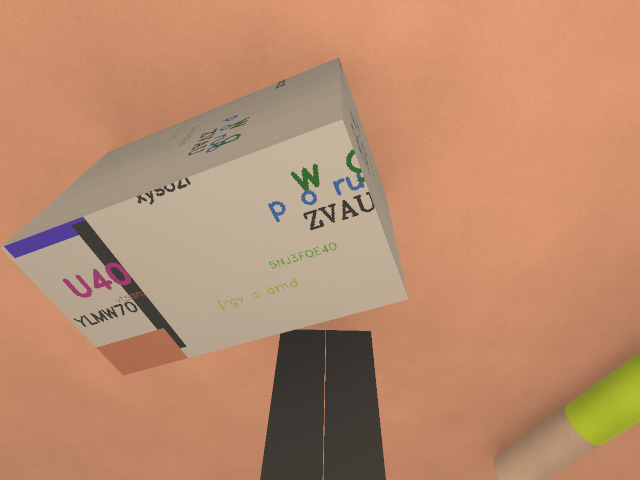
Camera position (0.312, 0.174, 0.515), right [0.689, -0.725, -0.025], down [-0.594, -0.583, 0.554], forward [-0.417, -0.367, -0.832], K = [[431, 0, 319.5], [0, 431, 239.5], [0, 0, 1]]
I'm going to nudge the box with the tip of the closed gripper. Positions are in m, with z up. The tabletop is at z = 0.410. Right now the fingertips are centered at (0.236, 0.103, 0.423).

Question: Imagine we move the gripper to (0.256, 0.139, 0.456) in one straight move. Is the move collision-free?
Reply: No.

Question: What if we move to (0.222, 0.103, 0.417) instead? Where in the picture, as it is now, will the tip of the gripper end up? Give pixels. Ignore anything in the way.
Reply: (296, 359)

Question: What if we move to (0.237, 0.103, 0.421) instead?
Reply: (327, 348)
